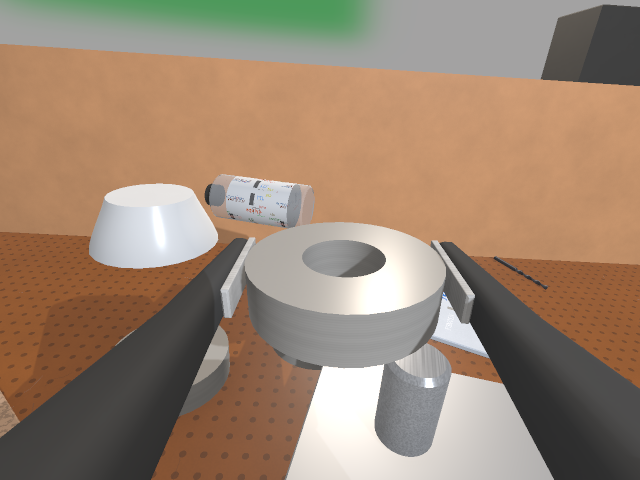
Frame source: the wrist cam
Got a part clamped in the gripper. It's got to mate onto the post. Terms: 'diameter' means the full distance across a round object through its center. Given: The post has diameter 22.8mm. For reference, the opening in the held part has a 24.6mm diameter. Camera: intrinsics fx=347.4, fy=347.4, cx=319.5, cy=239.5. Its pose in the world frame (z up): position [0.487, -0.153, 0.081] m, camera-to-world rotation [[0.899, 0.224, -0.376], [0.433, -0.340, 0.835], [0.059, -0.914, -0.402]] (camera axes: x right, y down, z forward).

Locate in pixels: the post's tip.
(419, 357)
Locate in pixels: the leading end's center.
(342, 301)
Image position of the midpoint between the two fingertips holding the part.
(342, 249)
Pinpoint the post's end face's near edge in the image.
(418, 377)
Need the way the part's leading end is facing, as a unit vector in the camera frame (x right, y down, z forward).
[-0.01, 0.92, 0.40]
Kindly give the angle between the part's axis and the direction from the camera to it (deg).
56.5
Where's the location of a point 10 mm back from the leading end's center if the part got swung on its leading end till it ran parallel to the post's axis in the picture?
(344, 273)
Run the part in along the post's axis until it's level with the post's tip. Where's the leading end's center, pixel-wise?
(336, 361)
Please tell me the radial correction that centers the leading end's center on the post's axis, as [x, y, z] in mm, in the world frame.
[25.0, 16.0, 0.0]
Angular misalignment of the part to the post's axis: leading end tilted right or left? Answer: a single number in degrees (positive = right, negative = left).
3.0
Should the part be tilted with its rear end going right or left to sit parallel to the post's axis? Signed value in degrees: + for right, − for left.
3.0
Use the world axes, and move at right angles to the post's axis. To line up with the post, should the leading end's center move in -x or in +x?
+x
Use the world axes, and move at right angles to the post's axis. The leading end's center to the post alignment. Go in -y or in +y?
+y
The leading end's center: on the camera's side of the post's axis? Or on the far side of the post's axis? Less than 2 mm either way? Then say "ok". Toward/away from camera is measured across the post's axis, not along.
camera's side
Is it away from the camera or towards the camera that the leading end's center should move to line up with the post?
away
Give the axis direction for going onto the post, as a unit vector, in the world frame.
[0.00, 0.00, -1.00]
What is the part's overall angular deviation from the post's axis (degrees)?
3.1
